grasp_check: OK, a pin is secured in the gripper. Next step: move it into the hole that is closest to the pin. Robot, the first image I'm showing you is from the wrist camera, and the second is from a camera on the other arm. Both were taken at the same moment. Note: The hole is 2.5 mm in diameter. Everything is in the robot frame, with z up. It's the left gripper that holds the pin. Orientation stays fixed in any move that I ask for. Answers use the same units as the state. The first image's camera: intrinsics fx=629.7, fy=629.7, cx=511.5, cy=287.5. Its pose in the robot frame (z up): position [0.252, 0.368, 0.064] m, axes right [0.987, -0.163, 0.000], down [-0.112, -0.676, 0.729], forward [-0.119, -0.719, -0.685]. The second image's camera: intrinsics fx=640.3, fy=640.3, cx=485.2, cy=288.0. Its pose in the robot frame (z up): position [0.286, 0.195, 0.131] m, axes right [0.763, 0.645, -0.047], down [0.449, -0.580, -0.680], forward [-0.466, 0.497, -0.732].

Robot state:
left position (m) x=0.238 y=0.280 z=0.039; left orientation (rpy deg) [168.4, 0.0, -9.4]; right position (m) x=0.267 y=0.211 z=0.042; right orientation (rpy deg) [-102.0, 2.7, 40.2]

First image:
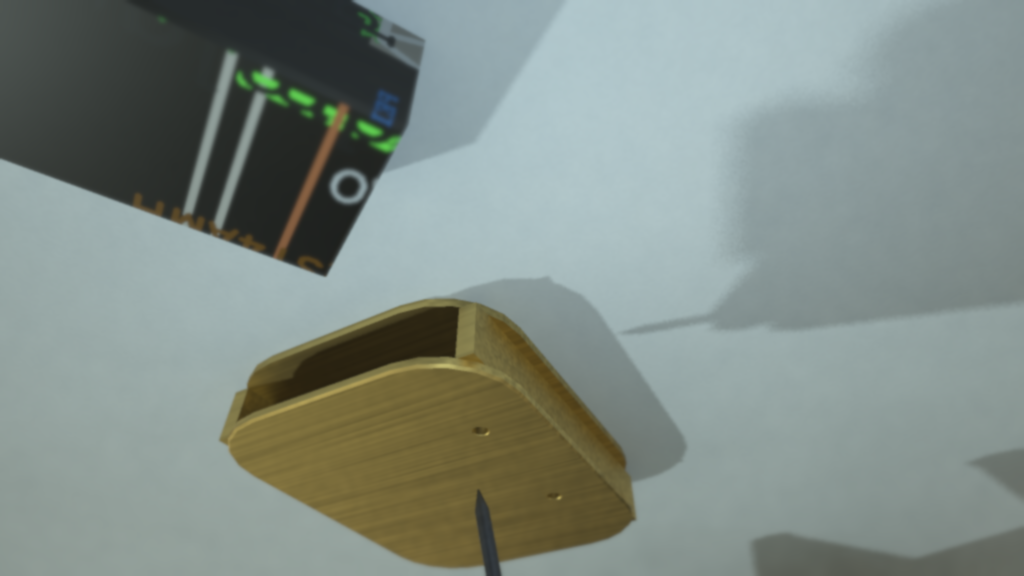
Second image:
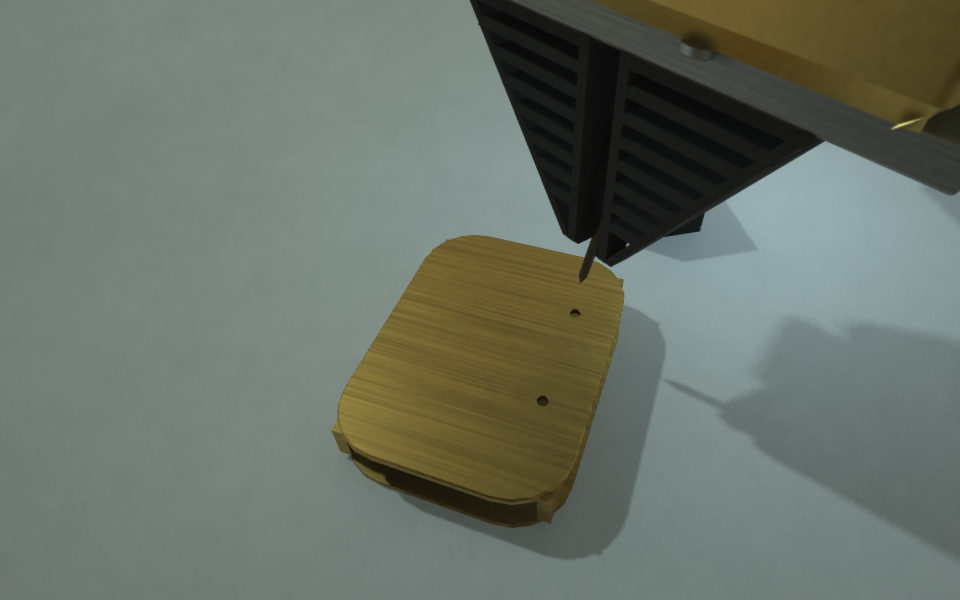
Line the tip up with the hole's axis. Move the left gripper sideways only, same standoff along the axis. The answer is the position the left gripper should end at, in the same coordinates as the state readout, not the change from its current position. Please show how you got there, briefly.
Now at x=0.238 y=0.280 z=0.039
Move by x=0.000 y=-0.001 z=0.000
x: 0.238 + 0.000 = 0.238
y: 0.280 - 0.001 = 0.279
z: 0.039 + 0.000 = 0.039
Answer: x=0.238 y=0.279 z=0.039
